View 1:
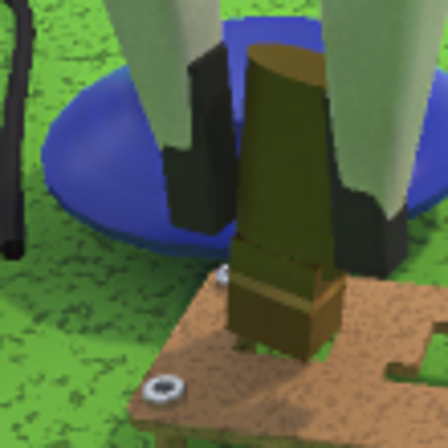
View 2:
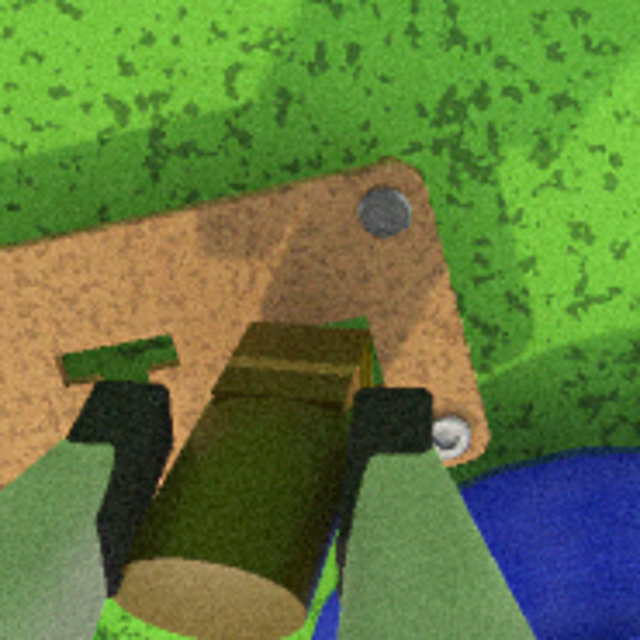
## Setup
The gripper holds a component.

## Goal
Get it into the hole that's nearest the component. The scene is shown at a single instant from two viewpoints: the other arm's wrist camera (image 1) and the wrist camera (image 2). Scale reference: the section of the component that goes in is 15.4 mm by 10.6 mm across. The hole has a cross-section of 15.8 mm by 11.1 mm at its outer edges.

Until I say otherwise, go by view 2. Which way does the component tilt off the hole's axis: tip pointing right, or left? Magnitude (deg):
right, 7 deg

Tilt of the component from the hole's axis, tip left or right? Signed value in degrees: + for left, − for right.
-7

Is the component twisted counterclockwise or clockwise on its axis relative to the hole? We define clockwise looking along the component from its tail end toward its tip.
clockwise

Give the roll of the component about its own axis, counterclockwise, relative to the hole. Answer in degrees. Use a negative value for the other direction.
-14

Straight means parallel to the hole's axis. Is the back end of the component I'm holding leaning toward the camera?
No.

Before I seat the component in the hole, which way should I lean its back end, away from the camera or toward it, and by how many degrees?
Toward the camera, by 5 degrees.

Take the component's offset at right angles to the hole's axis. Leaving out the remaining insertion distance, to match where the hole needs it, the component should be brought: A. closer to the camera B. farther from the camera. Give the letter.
B

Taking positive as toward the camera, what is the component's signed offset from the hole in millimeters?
+1.8 mm

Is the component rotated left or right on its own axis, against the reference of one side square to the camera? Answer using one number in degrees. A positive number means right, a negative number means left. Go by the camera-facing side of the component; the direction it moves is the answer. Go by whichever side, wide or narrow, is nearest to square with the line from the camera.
-23

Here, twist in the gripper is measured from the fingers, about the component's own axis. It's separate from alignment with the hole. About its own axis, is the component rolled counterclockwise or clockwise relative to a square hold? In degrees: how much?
0 deg
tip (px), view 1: (283, 331)
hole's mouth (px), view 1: (288, 336)
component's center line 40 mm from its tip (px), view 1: (302, 115)
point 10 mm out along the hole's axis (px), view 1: (283, 285)
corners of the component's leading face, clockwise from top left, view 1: (227, 331), (261, 301), (337, 332), (305, 363)
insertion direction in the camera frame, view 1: [0.00, 0.87, 0.49]
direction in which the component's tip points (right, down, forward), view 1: [-0.14, 0.86, 0.49]
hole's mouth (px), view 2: (317, 365)
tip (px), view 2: (312, 360)
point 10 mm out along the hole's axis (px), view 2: (311, 401)
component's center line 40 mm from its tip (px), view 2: (227, 550)
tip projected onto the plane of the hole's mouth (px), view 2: (314, 352)
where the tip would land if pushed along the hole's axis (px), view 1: (284, 342)

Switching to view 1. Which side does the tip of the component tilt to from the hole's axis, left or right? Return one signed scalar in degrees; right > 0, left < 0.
-8
